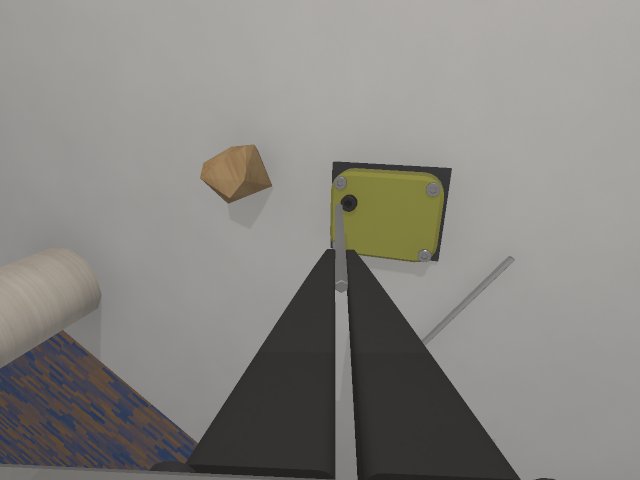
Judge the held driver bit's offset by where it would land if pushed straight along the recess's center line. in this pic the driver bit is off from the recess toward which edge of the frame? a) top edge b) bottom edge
a

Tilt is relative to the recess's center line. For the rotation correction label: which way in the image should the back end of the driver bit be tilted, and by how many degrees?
Left, 15°
